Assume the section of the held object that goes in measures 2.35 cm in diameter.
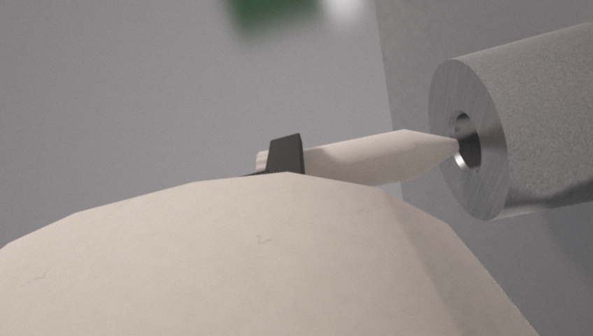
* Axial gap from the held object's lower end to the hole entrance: 3.9 mm
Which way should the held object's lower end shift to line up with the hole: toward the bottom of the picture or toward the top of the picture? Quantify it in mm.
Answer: 0.4 mm up
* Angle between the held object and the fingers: 93°
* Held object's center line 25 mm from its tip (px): (399, 156)
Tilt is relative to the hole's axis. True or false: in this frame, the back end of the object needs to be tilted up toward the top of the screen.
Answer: False
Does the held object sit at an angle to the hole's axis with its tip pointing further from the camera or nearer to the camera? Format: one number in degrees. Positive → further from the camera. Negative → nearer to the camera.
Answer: +1
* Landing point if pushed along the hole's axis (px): (465, 143)
